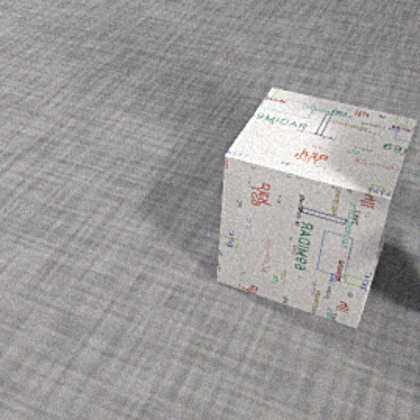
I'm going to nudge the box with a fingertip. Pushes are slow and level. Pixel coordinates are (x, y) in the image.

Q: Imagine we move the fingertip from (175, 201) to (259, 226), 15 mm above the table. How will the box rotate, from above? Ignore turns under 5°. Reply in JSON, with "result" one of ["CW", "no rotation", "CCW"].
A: {"result": "no rotation"}
